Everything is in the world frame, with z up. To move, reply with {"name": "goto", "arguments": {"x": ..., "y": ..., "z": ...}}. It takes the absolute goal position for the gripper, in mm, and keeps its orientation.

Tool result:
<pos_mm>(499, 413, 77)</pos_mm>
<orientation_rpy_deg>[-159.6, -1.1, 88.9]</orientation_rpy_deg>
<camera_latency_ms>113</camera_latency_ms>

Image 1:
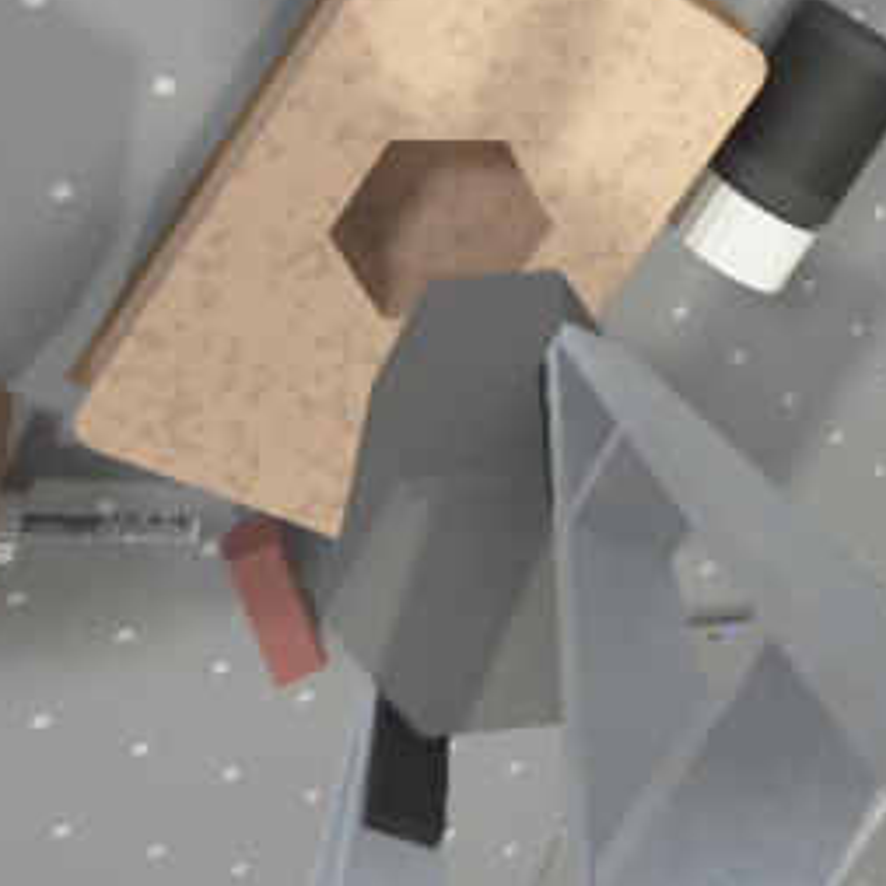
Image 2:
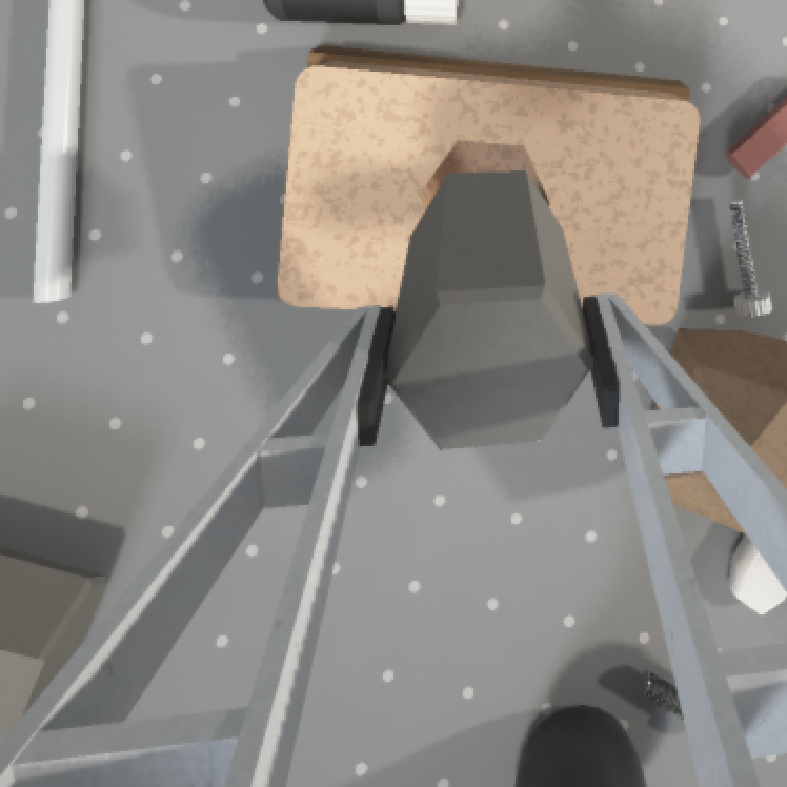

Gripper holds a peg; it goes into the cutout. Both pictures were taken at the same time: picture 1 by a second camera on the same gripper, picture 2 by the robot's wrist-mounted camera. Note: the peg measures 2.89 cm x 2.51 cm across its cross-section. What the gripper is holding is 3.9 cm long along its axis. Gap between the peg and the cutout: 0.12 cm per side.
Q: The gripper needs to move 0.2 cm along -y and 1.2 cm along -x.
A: {"name": "goto", "arguments": {"x": 487, "y": 411, "z": 77}}
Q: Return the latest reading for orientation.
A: [-159.6, -1.1, 88.9]
